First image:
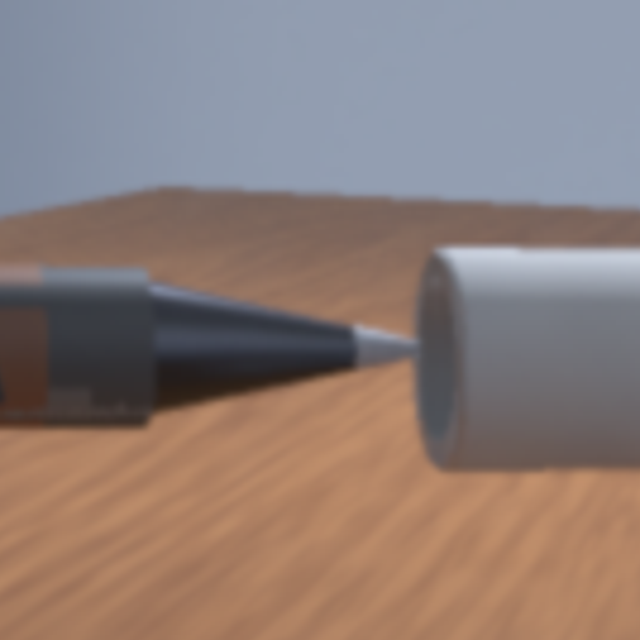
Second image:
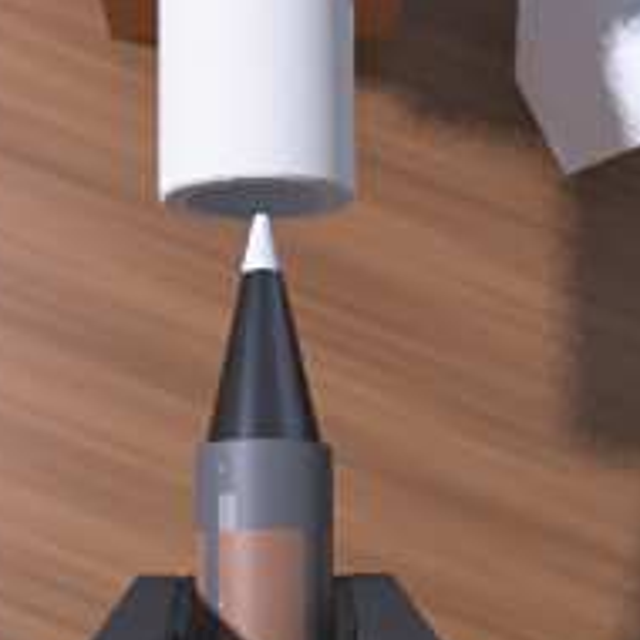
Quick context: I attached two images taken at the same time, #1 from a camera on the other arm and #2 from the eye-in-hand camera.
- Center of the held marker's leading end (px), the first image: (419, 349)
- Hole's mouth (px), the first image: (436, 360)
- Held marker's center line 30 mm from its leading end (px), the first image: (32, 347)
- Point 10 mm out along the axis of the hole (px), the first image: (312, 360)
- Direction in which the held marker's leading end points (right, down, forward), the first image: [0.93, -0.03, 0.38]
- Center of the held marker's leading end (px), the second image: (262, 215)
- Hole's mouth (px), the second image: (257, 202)
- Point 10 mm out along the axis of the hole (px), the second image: (258, 307)
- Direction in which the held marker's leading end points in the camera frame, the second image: [-0.01, -0.99, 0.13]
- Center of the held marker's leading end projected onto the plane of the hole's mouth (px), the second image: (262, 199)
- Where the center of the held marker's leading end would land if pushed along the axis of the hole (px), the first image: (437, 349)

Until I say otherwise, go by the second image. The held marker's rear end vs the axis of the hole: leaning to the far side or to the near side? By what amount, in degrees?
0°

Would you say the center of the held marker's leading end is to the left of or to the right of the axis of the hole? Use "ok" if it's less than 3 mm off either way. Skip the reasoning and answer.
ok

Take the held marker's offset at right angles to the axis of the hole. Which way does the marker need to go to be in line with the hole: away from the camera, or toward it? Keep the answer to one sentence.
It needs to go away from the camera.

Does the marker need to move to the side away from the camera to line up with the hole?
Yes
